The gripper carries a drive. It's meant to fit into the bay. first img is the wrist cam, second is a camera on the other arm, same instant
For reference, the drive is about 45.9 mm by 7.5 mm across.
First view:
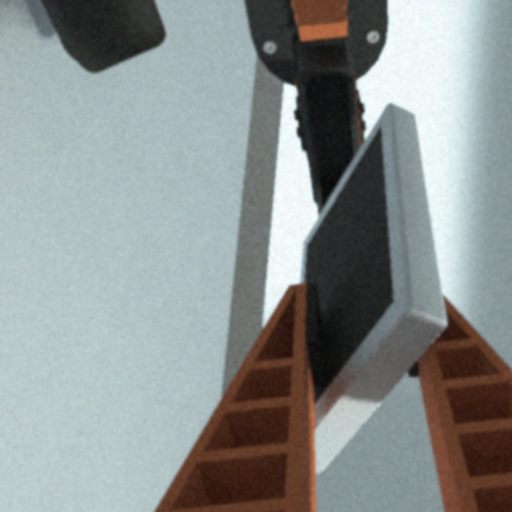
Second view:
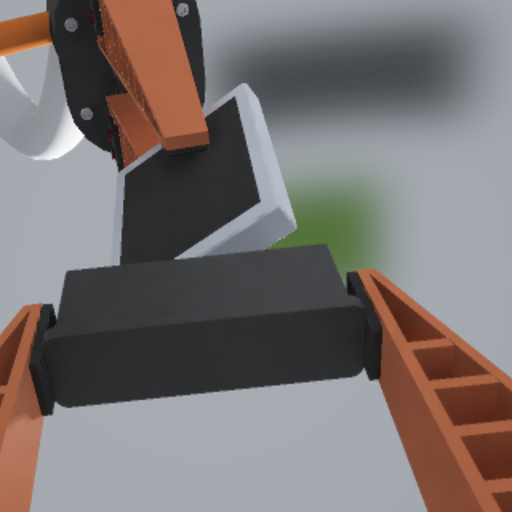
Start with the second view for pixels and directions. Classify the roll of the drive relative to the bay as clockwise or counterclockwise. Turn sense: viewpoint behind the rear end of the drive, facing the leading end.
Clockwise
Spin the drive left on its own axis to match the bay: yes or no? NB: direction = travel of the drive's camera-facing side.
No
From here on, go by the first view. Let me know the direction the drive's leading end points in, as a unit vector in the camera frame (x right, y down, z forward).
[-0.03, -0.65, 0.76]
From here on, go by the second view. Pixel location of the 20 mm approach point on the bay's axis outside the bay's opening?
x=194, y=235
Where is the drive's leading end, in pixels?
x=198, y=275
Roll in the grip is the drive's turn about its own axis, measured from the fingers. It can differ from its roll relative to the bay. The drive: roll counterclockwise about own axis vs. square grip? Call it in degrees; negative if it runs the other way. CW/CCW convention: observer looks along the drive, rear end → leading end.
-32.1
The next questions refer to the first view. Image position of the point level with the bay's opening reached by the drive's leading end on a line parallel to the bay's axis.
x=352, y=161
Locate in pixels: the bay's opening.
x=335, y=163
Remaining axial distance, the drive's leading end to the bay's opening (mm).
10 mm
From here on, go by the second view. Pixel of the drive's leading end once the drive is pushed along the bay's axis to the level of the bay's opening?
x=201, y=300
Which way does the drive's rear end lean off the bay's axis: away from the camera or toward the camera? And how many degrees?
Toward, 4.6°
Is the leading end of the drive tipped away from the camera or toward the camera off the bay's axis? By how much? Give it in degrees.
Away, 4.6°
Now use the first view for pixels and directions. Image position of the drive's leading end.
x=355, y=183
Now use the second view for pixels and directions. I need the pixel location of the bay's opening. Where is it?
x=199, y=283
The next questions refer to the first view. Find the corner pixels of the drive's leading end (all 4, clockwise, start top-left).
x=389, y=102, x=414, y=115, x=326, y=252, x=303, y=243
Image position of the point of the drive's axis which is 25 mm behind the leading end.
x=356, y=248
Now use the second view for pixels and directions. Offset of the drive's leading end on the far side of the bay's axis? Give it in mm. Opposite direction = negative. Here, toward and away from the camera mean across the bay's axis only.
4
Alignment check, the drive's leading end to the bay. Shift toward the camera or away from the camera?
Toward
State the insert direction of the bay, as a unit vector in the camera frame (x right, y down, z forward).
[0.07, 0.51, -0.86]
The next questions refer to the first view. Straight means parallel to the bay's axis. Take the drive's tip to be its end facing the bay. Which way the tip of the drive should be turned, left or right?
It should be turned to the left.
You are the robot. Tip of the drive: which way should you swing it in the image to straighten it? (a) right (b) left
b
